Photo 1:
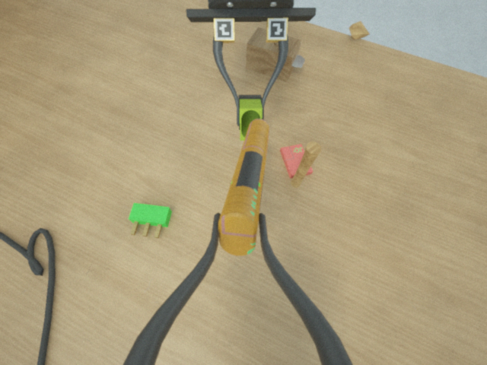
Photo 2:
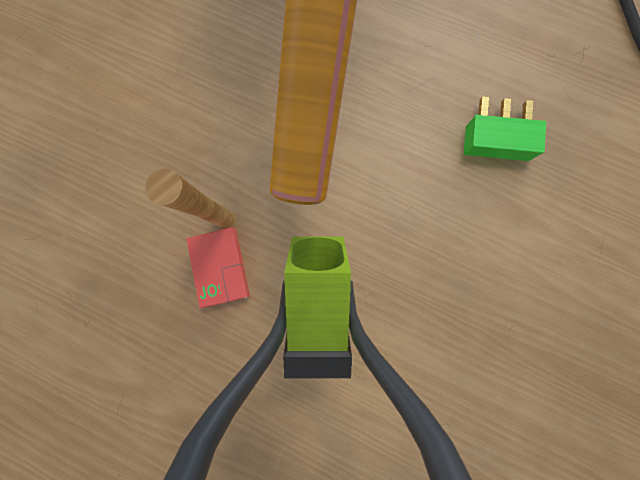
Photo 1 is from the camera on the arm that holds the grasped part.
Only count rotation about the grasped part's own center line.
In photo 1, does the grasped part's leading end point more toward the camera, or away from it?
away
